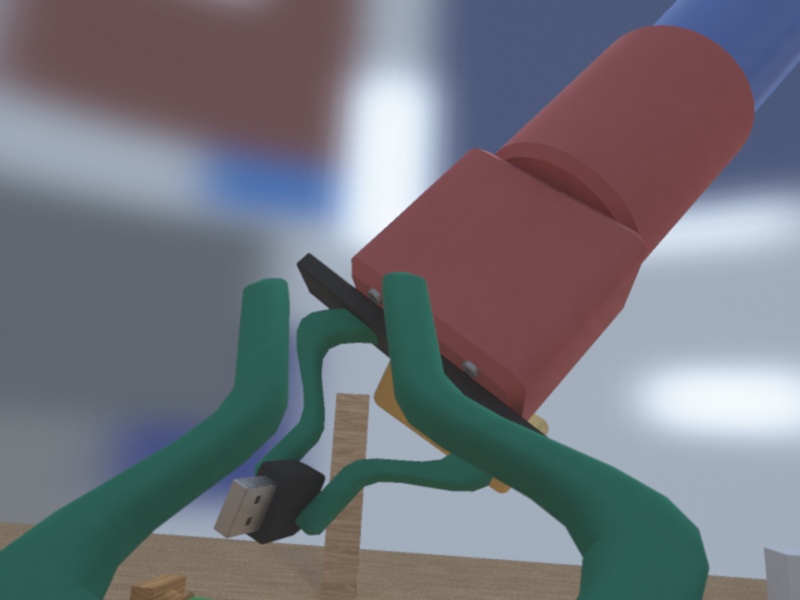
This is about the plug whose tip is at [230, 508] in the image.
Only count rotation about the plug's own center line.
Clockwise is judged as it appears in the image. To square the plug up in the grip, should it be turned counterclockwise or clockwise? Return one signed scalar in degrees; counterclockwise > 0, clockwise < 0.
-14.4

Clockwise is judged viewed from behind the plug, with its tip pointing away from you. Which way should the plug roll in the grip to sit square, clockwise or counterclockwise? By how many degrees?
14.4 degrees counterclockwise
